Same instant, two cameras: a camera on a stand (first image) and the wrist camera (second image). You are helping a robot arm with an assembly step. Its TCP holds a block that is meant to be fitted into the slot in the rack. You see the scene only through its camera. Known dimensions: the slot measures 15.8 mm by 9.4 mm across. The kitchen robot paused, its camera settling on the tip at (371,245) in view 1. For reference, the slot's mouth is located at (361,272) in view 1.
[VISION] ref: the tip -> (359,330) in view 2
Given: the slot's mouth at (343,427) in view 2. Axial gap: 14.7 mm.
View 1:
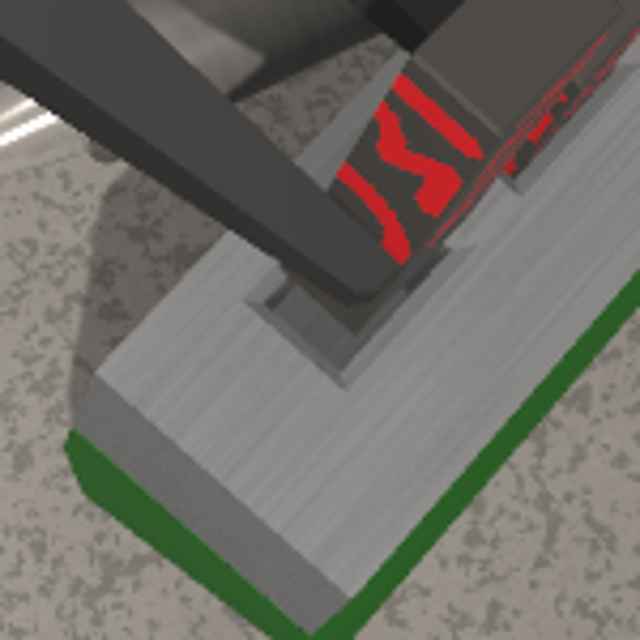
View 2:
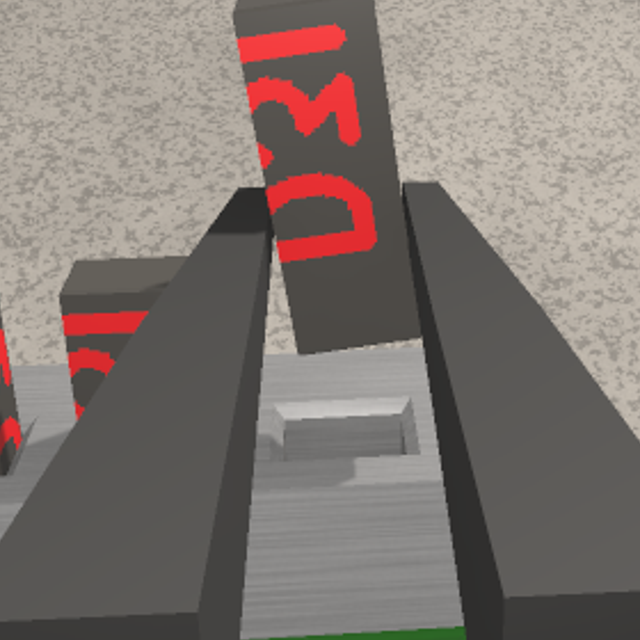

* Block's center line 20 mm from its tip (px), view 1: (434,155)
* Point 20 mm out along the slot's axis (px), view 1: (403,210)
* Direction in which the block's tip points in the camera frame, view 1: [-0.31, 0.34, 0.89]
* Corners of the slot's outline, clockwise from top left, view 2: (283,409), (400,403), (406,447), (282,453)
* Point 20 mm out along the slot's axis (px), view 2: (339,292)
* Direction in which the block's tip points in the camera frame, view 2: [0.14, 0.92, 0.37]
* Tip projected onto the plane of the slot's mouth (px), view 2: (361,428)
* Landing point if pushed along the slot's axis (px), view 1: (342,288)
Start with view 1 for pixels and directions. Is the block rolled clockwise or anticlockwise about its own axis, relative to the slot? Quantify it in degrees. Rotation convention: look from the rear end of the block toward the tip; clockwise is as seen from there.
1° clockwise
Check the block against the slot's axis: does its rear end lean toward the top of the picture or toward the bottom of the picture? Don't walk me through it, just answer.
Up
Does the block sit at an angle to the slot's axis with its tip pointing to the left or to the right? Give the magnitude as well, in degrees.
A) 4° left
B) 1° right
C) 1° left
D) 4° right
A
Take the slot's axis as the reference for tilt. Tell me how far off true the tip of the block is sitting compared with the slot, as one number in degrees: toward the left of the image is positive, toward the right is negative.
4°
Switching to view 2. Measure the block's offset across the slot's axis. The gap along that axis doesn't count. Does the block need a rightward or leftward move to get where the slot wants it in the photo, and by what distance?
Leftward, 2.4 mm
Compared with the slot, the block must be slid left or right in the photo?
Left
